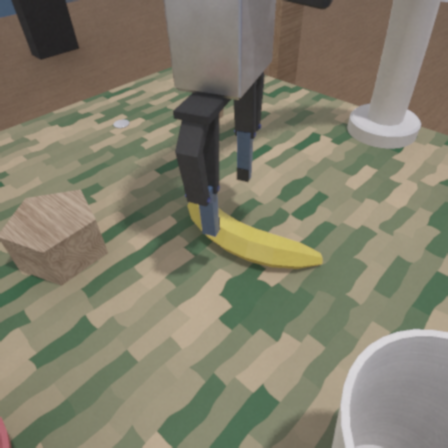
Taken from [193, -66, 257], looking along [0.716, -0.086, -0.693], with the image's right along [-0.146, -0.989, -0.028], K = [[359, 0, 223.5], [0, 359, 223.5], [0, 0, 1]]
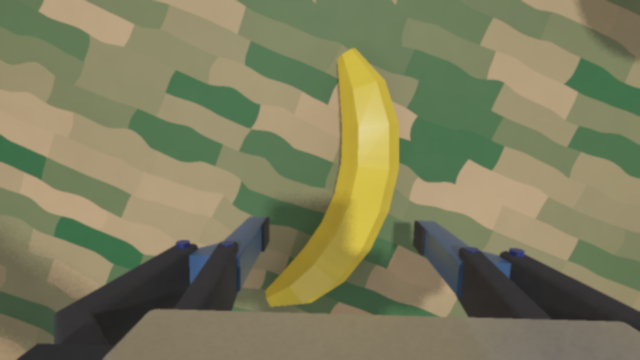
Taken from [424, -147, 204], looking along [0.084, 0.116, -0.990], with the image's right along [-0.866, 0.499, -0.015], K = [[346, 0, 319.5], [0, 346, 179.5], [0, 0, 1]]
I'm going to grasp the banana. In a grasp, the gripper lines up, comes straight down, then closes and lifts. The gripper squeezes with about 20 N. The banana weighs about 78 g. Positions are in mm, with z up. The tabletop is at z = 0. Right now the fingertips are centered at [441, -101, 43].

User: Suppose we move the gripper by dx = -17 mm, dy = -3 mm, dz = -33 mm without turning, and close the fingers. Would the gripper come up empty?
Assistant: No.

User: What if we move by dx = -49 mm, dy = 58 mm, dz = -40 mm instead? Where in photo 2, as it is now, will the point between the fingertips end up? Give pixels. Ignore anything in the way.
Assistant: [456, 253]

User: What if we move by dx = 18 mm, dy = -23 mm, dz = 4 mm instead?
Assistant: [283, 210]

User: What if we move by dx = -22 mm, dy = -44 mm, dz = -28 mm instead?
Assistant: [333, 128]

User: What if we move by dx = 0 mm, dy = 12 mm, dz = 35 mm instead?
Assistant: [361, 284]

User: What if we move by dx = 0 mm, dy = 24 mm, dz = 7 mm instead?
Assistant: [367, 279]

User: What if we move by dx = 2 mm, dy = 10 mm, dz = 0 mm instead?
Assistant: [348, 249]

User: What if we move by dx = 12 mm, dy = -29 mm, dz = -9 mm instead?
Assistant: [290, 188]

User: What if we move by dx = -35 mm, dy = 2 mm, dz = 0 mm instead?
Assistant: [407, 199]
